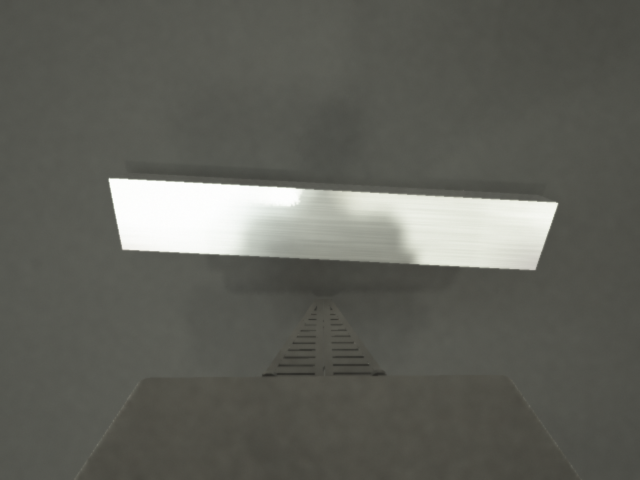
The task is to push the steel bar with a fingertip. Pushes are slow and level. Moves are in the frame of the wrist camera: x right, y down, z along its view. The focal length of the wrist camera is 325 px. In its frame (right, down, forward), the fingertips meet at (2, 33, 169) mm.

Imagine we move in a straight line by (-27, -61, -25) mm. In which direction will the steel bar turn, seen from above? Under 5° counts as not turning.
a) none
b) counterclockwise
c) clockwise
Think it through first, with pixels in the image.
The push goes from (323, 303) to (262, 176).
In the image, it goes mostly up.
The center of mass is at (333, 221).
The push's line passes left of the center of mass.
Pushing up, left of the center of mass, turns it clockwise.
Answer: c
